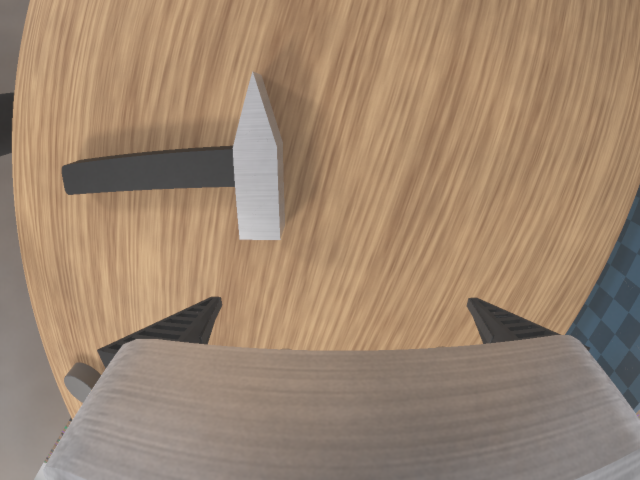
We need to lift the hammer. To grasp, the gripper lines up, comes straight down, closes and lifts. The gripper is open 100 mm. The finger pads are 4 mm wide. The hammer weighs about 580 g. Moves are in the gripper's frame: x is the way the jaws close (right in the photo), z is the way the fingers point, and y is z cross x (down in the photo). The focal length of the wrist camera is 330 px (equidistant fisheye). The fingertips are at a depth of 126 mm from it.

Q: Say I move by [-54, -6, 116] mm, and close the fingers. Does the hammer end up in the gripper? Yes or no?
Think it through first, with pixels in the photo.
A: Open fingertips: [197, 202] and [332, 201]
Their height above the table: 8 mm
Way in: clear.
The fingers overlap it by 21 mm from their tips.
Width at the pads: 27 mm
Once gripped, the pads press on it head-on.
Weight: about 580 g
Center of mass: [248, 170], 25 mm horizontally from the middle of where it's gripped
The pads can hold that.
Answer: Yes
